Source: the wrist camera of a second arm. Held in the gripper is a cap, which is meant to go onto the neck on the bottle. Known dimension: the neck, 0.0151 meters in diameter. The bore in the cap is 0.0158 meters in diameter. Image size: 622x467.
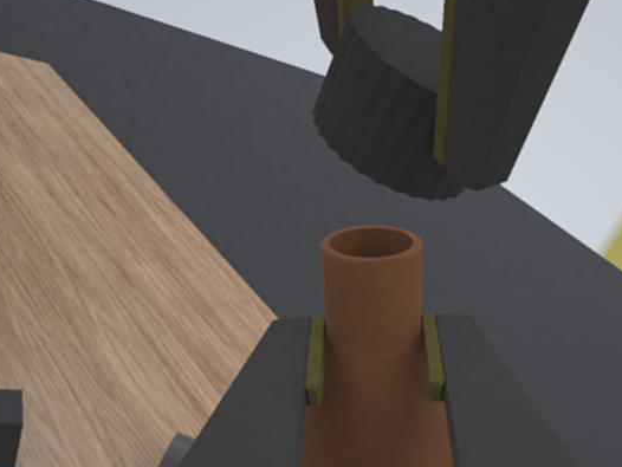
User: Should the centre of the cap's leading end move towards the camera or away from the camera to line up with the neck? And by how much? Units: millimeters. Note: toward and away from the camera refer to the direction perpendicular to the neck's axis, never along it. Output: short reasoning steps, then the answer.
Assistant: Leading end at [392, 145], neck at [371, 241]
Gap along the axis ≈ 15.5 mm
Pushed straight on, it lands at [393, 262]
Its miss has a component of 20.3 px towards the camera
Scale that way ≈ 2.61 px/mm
Offset = 20.3 / 2.61 = 7.8 mm
=> Away, 7.8 mm
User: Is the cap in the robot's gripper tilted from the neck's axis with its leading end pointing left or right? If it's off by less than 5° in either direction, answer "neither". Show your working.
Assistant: Leading end at [392, 145]
10 mm back along its center line: [429, 71]
If it were straight, that would be at [392, 56]
The difference has a component of 36.3 px right
At about 8.73 px/mm, that's 36.3 / 8.73 = 4.2 mm
Its rear end leans asin(4.2 / 10) = 25° that way, so its leading end points left
=> Left
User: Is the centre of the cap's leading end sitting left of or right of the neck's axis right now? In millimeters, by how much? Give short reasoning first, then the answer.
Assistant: Leading end at [392, 145], neck at [371, 241]
Gap along the axis ≈ 15.5 mm
Pushed straight on, it lands at [393, 262]
Its miss has a component of 21.7 px right
Scale that way ≈ 7.05 px/mm
Offset = 21.7 / 7.05 = 3.1 mm
=> Right, 3.1 mm
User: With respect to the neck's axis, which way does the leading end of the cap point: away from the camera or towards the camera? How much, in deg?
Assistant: Away, 16°
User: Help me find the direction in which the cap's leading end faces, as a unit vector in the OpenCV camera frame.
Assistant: [-0.44, 0.64, 0.63]
